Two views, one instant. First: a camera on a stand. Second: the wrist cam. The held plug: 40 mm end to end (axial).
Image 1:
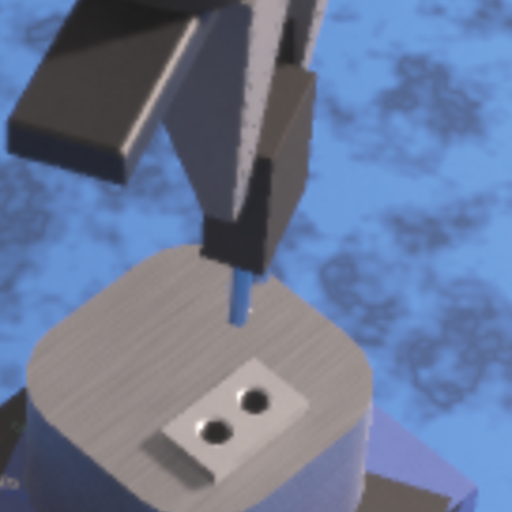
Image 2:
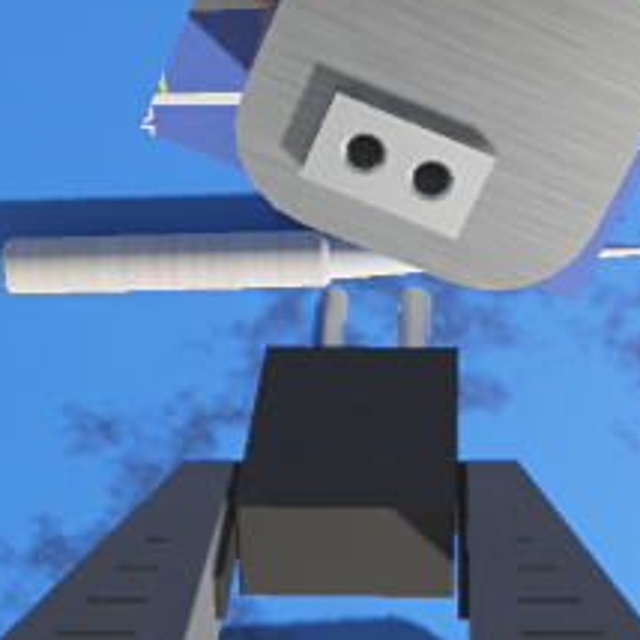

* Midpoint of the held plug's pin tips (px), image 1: (247, 296)
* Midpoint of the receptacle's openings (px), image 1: (234, 415)
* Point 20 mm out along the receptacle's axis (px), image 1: (241, 327)
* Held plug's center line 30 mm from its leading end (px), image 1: (259, 153)
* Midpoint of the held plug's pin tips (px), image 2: (374, 300)
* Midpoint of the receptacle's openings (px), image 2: (397, 167)
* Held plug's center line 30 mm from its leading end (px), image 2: (353, 481)
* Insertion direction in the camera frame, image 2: [0.02, -0.44, 0.90]
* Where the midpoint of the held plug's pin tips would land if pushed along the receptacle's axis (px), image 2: (389, 174)
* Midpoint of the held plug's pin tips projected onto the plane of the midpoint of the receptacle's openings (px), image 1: (238, 421)

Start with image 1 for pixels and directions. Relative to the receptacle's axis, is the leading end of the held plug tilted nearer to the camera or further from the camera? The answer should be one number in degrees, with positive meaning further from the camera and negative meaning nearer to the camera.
-0.1

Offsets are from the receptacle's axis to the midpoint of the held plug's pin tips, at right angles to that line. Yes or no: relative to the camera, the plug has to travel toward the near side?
No

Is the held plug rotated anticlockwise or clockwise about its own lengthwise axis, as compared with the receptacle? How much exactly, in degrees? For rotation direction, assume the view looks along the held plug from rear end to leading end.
Anticlockwise, 23.8°

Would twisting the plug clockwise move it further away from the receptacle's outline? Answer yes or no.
No

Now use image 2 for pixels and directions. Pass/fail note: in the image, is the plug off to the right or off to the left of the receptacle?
Off to the left

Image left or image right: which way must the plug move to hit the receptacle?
Image right
